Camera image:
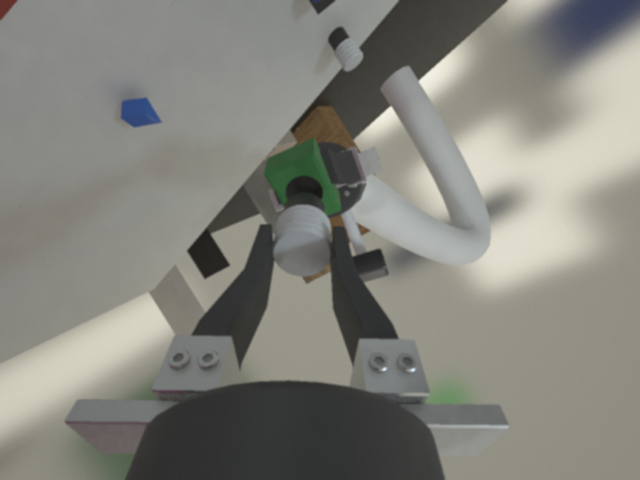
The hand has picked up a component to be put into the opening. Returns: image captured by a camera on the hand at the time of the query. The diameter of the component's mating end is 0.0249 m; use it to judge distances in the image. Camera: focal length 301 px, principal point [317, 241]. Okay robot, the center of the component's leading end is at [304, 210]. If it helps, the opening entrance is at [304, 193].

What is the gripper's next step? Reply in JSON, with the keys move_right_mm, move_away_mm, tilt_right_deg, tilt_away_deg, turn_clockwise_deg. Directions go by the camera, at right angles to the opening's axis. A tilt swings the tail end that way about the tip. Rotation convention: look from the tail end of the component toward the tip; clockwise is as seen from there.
{"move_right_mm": -0.9, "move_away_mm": 3.6, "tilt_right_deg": 0, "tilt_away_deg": 3, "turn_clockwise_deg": 0}

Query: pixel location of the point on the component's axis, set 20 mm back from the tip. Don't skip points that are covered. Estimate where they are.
[303, 228]

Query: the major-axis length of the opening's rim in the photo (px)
38

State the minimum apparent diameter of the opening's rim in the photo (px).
33

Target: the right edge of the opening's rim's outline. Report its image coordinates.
[323, 194]

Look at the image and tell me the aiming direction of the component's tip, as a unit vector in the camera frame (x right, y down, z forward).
[-0.01, -0.57, 0.82]

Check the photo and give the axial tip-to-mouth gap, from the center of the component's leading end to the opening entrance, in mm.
27.4

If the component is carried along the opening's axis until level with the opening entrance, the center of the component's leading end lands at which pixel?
[305, 188]

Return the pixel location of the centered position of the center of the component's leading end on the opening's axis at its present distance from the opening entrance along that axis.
[302, 215]

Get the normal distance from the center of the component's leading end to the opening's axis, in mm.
3.7
